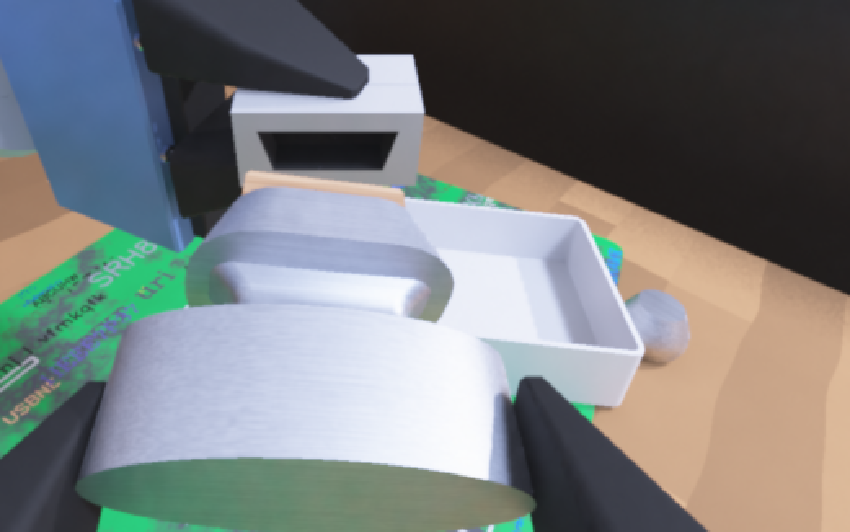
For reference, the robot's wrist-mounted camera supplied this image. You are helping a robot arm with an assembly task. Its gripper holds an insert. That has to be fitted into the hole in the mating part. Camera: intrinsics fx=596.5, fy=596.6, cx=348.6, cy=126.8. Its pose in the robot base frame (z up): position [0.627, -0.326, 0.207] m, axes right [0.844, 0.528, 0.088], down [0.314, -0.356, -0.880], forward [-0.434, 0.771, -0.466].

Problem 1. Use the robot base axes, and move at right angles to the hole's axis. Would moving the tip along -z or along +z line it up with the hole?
-z
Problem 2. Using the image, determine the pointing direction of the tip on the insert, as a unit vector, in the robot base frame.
[-0.55, 0.81, 0.19]
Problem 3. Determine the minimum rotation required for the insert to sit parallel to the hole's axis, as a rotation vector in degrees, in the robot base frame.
[-1, -1, 0]
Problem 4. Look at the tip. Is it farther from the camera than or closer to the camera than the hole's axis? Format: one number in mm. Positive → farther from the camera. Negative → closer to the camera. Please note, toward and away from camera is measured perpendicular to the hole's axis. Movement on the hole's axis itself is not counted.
-3.7
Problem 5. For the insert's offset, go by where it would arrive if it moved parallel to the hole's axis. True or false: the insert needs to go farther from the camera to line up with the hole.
True
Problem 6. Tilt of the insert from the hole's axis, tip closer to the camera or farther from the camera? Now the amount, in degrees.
2 degrees closer
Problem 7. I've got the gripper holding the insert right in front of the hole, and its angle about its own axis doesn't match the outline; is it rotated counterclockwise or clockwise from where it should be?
It's rotated 10° clockwise from where it should be.
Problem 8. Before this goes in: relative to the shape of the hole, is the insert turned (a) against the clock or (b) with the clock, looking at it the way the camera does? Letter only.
b
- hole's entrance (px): [328, 151]
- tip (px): [321, 198]
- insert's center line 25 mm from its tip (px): [319, 310]
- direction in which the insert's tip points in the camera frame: [-0.02, -0.63, 0.78]
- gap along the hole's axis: 18.5 mm
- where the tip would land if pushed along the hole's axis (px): [323, 138]
